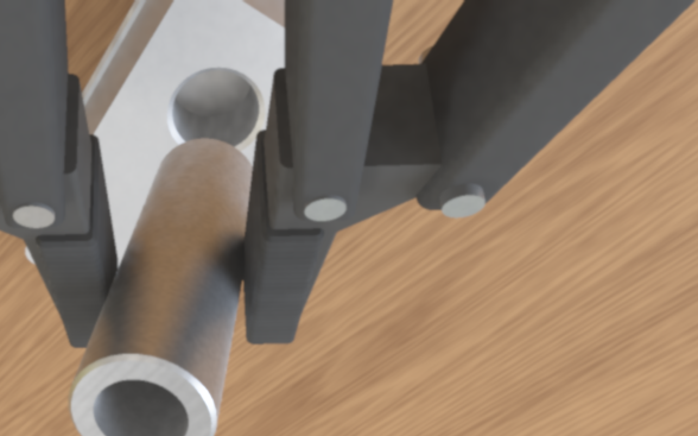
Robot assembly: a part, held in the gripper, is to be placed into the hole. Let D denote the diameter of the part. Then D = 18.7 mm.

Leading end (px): (206,187)
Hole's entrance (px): (216,114)
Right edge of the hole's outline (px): (259,108)
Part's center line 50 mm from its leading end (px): (158,353)
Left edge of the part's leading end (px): (156,190)
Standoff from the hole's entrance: 42.3 mm
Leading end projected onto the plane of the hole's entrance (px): (196,85)
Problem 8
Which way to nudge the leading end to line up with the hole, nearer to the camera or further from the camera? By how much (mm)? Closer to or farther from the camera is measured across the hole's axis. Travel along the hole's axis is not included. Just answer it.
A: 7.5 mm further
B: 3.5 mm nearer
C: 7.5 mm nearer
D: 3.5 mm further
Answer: A
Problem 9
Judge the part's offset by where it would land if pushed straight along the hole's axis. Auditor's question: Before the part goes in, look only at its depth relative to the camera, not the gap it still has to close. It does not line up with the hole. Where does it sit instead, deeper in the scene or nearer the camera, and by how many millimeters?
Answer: Nearer the camera, 7.5 mm
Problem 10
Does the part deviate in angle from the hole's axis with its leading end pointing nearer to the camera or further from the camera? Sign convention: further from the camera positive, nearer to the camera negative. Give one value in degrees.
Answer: 6
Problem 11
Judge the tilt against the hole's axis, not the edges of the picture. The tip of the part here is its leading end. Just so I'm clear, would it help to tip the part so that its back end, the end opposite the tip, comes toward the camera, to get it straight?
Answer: No
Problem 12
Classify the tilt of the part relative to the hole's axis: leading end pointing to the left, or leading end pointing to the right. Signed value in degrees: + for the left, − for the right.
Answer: -10
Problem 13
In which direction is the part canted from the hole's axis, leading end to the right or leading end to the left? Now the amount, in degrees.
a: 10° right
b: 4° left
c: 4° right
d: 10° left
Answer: a
